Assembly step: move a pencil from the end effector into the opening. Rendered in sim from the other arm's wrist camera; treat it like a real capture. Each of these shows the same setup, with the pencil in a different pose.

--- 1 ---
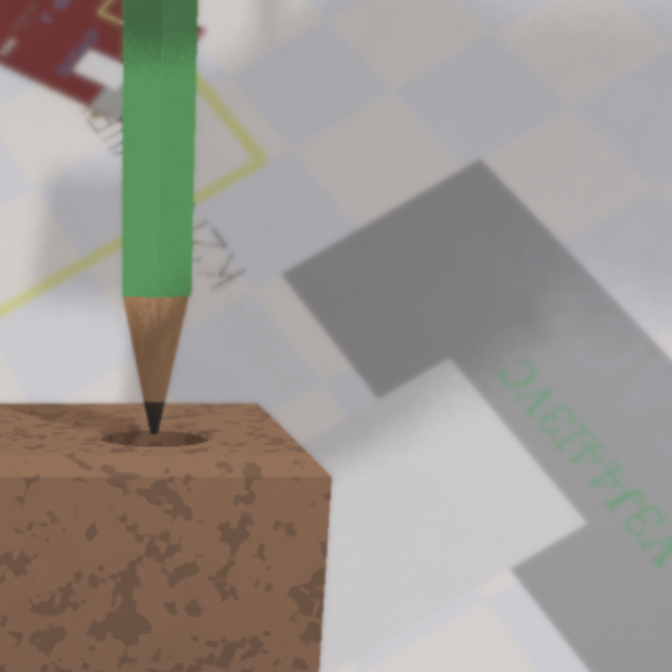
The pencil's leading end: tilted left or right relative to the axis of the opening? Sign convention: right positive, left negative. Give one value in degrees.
0.0
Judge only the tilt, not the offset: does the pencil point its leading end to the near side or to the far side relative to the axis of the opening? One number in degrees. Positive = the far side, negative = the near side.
0.0
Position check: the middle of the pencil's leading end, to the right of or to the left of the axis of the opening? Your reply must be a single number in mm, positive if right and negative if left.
0.0
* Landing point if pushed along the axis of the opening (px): [153, 435]

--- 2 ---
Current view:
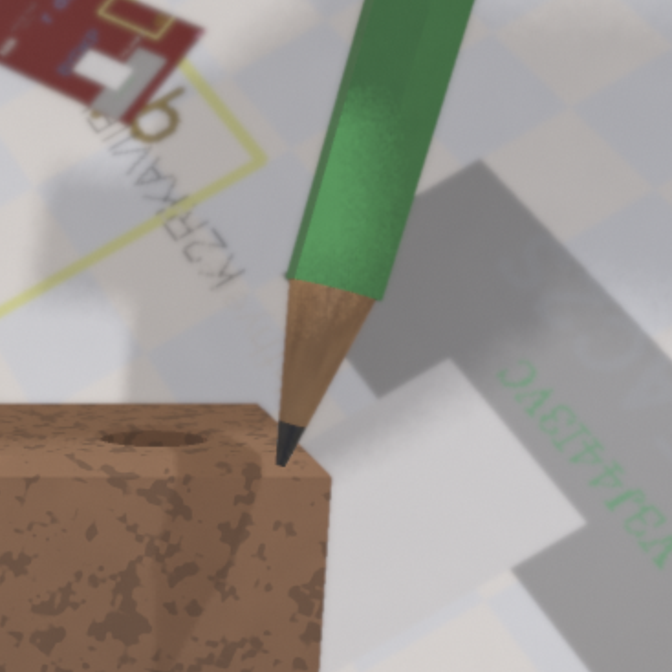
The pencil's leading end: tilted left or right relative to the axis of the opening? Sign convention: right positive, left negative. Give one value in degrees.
-13.6
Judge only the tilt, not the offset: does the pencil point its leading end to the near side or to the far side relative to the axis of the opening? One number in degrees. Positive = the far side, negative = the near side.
-3.4
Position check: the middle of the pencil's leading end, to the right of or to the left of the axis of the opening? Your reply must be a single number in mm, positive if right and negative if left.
+10.3
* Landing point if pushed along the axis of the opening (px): [279, 490]

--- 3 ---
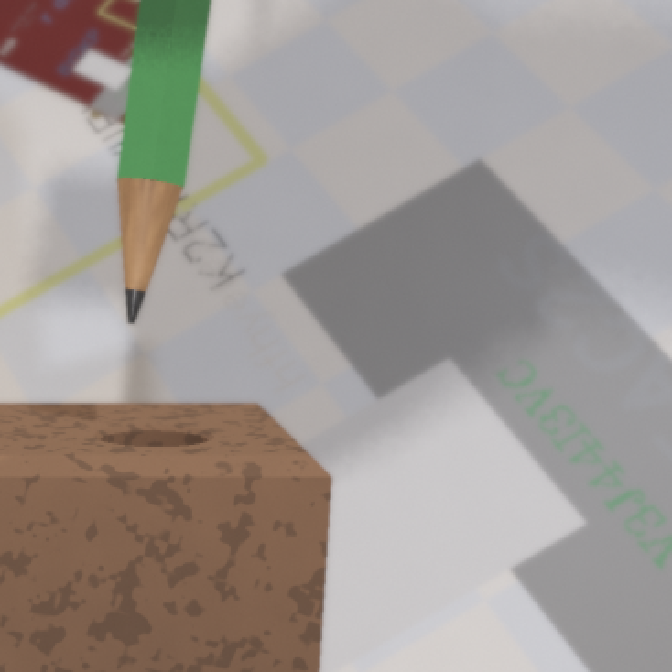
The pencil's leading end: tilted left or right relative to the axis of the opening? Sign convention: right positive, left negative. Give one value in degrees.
-7.4
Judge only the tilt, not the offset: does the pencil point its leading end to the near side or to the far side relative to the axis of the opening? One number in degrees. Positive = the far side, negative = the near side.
-3.1
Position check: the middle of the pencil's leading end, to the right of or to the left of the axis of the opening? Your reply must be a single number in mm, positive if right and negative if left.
-2.3
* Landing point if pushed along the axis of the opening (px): [130, 429]

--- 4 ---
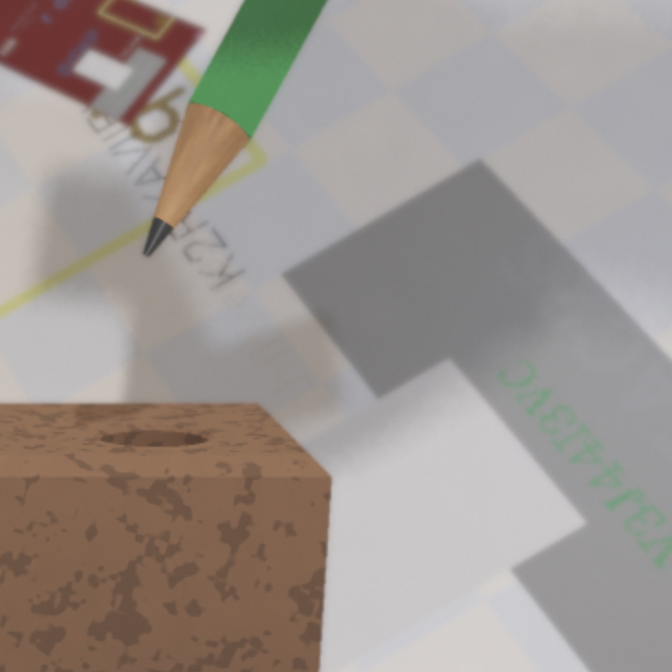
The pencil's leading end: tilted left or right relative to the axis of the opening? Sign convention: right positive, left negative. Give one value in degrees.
-28.7
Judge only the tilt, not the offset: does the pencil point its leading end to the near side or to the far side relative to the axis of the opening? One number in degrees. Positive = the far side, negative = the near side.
-10.8
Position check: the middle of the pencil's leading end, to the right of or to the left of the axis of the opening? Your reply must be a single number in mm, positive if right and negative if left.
-0.9
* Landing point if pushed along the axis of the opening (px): [143, 439]

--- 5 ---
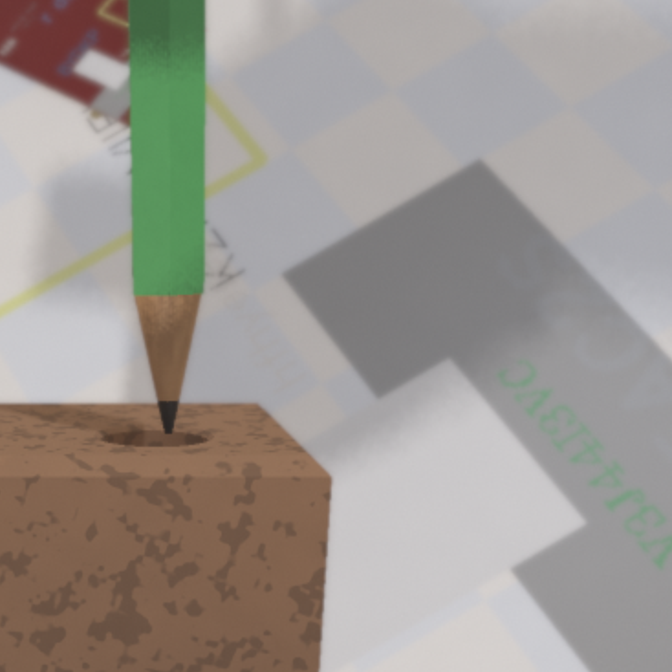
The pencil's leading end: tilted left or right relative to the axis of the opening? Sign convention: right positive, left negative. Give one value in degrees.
+1.3
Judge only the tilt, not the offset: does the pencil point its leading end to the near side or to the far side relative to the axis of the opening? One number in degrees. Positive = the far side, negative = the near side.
+0.9
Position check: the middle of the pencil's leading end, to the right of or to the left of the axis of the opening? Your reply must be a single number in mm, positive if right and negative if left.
+1.3
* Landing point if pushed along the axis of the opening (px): [168, 438]

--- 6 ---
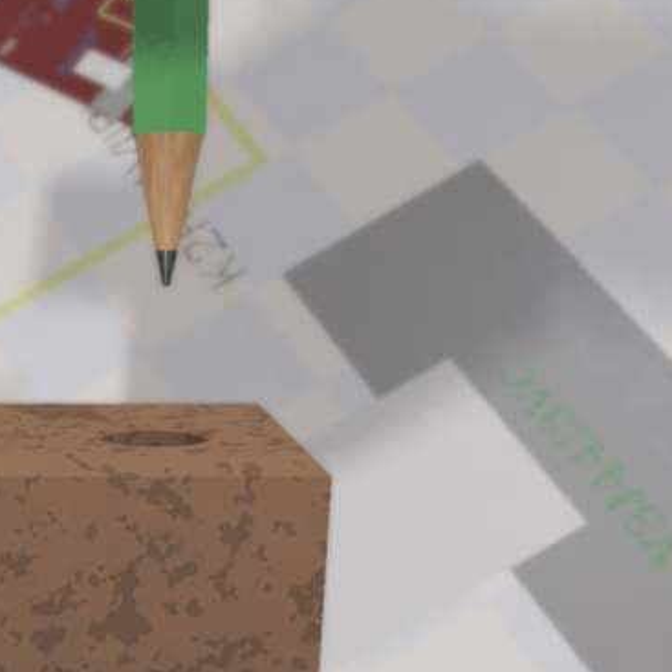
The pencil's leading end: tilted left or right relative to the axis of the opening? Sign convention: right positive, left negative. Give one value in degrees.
0.0
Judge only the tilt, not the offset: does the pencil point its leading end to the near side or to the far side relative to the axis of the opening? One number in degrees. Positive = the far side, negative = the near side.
+0.1
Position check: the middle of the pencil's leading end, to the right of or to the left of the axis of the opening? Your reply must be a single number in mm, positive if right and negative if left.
+0.9
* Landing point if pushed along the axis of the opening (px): [163, 435]

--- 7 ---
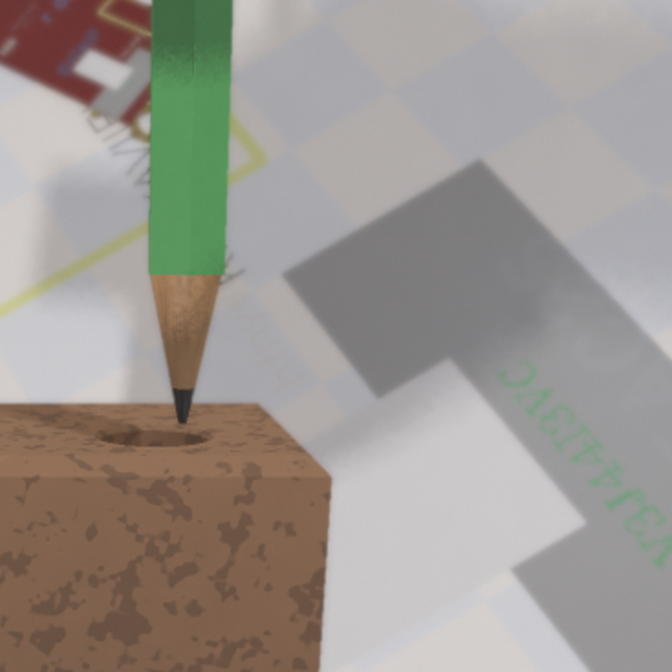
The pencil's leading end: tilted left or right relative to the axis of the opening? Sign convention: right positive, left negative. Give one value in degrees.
0.0
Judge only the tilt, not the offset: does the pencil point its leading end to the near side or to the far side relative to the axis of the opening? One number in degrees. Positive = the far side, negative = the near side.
0.0
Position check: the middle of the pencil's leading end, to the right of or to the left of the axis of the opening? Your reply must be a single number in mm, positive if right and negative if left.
+2.6
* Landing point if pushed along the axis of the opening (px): [181, 447]

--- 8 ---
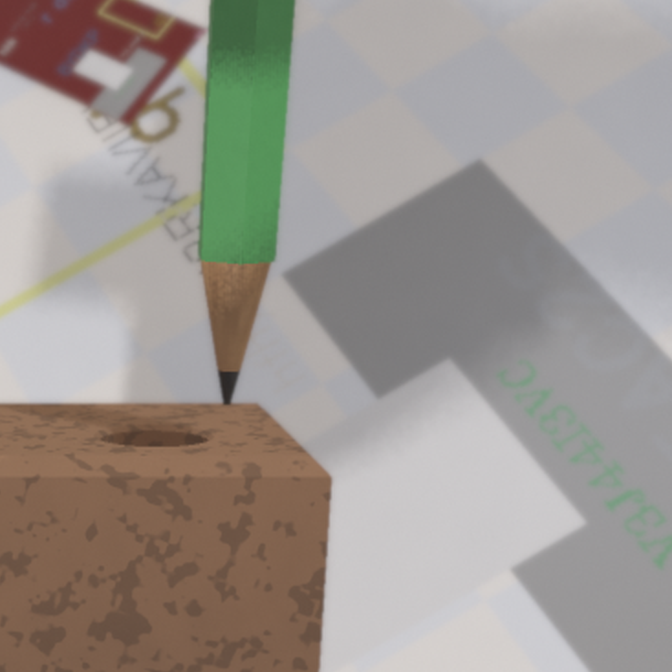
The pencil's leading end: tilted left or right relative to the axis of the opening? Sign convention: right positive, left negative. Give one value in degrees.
-1.3
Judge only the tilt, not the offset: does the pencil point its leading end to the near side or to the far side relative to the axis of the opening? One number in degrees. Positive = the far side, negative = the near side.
+6.6
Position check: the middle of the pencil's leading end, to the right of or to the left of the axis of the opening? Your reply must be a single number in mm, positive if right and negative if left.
+6.6
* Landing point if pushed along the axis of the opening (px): [225, 442]
